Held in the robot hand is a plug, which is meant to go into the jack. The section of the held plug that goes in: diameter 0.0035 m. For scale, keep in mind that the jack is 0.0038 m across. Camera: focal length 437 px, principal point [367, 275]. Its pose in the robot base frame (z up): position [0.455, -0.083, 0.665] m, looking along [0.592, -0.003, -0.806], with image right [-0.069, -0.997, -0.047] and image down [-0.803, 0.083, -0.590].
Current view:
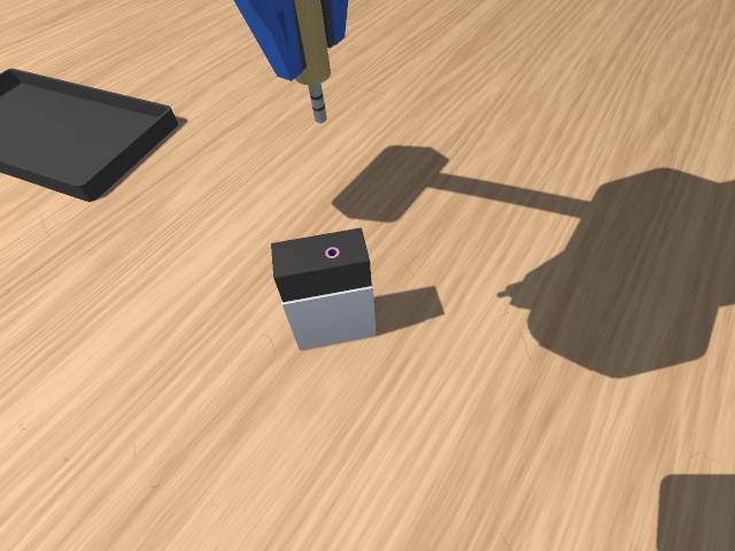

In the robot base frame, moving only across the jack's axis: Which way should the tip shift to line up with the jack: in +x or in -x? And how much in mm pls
+x, 7.2 mm

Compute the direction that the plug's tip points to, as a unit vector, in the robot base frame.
[0.03, -0.02, -1.00]

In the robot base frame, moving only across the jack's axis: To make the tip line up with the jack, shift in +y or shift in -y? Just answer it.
+y

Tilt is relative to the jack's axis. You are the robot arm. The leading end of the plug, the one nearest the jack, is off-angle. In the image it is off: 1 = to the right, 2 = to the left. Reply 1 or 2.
1

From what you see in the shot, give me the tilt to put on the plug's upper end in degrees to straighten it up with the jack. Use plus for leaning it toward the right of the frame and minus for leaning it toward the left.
2°

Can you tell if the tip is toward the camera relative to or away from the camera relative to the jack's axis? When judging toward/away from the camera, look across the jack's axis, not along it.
Toward

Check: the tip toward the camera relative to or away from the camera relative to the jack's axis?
Toward

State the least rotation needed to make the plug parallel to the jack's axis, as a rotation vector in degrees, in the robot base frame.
[1, 2, 0]
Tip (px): [321, 120]
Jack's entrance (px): [332, 252]
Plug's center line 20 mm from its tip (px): [308, 51]
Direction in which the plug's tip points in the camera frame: [0.07, 0.57, 0.82]
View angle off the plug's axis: 55 degrees

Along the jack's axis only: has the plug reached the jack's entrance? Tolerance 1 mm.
No
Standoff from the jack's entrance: 68.0 mm
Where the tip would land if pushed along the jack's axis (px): [343, 265]
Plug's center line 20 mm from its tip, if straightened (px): [310, 50]
